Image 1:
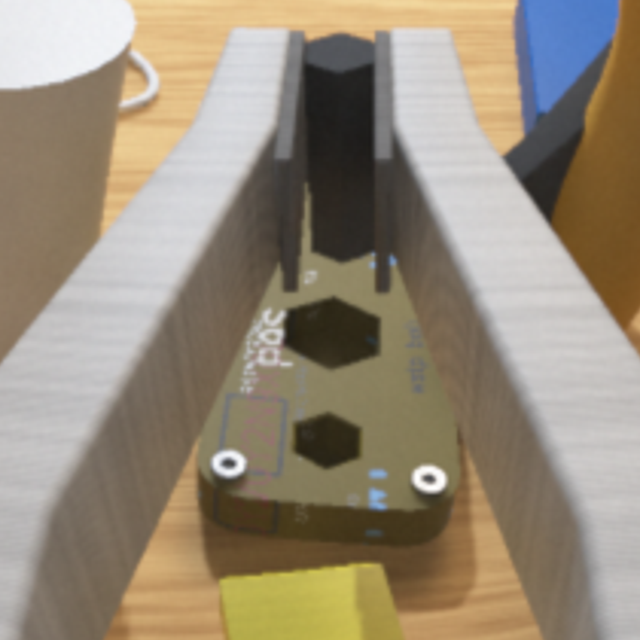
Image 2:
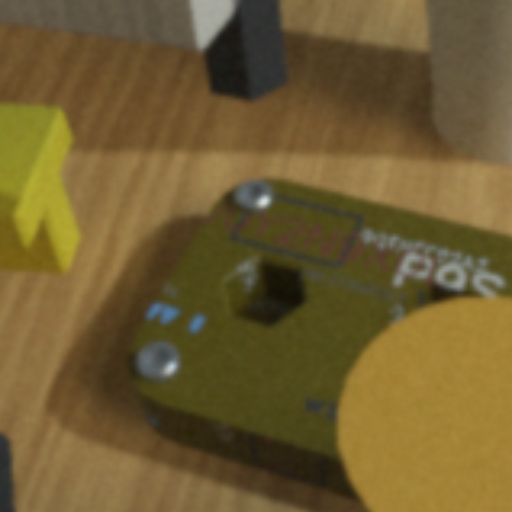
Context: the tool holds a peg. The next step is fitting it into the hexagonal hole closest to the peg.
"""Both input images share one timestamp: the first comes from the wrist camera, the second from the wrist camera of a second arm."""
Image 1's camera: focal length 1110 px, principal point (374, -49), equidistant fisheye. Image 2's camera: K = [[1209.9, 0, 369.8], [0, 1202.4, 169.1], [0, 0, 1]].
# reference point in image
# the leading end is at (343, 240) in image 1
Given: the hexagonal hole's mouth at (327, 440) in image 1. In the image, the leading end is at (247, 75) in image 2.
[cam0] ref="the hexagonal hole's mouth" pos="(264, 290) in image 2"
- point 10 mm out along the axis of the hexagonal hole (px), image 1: (332, 400)
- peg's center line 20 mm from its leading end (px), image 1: (341, 129)
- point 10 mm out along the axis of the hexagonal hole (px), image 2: (257, 247)
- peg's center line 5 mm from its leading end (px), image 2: (242, 41)
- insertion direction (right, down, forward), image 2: [0.04, 0.68, 0.73]
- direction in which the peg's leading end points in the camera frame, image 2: [0.04, 0.76, 0.65]
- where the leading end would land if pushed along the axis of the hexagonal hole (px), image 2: (280, 287)
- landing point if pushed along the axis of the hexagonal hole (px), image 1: (320, 431)

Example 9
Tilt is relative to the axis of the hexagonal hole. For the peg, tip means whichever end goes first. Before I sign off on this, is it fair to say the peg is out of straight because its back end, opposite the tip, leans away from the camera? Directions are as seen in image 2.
Yes

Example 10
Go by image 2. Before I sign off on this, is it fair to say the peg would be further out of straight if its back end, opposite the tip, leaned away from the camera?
Yes

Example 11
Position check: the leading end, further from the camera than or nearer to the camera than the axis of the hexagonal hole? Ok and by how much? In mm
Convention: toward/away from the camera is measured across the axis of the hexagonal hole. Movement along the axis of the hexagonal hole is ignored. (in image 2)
0 mm

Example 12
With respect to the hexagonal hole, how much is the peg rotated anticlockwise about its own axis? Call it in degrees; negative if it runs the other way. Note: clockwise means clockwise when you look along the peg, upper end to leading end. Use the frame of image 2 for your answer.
0

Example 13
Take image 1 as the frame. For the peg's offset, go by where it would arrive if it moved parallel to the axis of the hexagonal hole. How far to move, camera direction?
2 mm toward the camera.

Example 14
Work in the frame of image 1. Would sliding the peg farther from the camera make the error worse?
Yes
